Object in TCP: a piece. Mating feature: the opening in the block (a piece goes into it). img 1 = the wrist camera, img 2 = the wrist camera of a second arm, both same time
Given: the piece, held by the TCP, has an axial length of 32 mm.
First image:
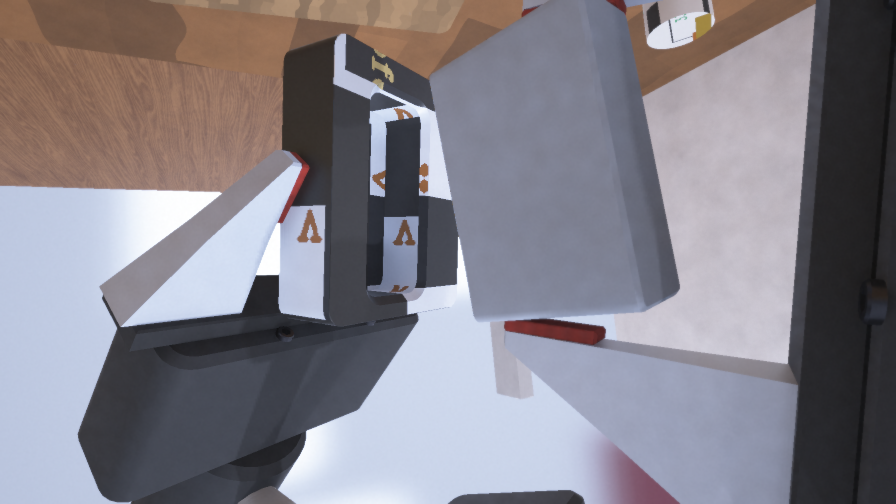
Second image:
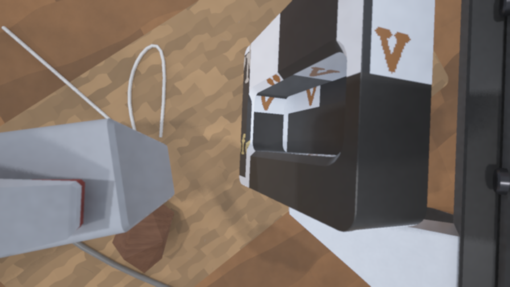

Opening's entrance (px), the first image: (400, 197)
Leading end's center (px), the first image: (477, 197)
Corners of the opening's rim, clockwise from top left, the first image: (376, 86), (426, 110), (422, 292), (370, 298)
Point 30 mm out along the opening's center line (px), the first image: (502, 193)
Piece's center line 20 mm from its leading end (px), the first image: (566, 169)
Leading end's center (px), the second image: (155, 170)
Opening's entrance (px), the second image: (278, 115)
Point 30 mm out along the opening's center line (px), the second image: (169, 104)
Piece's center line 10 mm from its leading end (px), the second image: (109, 178)
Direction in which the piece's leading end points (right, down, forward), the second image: [0.97, -0.16, 0.17]
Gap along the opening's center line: 32.5 mm
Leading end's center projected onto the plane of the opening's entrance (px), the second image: (280, 171)
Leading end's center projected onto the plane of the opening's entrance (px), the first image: (358, 202)
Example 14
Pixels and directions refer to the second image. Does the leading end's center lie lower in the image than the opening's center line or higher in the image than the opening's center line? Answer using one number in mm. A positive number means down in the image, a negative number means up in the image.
16.1
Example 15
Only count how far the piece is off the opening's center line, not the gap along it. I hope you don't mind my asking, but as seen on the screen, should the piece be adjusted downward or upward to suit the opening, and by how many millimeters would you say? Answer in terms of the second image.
Upward, 16.1 mm
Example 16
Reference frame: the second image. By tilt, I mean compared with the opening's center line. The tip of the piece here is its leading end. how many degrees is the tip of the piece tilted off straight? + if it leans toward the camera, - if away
+10°
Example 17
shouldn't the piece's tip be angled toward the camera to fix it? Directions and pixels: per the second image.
no
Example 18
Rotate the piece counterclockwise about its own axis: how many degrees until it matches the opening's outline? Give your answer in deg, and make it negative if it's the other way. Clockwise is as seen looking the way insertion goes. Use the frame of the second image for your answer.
-6
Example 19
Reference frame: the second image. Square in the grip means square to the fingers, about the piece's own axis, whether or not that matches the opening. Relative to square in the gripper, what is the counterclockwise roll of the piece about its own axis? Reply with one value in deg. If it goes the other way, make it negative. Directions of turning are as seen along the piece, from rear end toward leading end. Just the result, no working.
7
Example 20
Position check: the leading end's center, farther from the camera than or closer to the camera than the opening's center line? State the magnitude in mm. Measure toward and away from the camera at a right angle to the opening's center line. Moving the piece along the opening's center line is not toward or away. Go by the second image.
3.2 mm closer
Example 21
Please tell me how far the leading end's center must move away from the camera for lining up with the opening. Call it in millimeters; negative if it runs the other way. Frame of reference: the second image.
3.2
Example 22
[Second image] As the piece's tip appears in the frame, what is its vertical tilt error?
Tip tilted up
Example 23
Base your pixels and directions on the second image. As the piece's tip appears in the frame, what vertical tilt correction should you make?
Tip tilted down
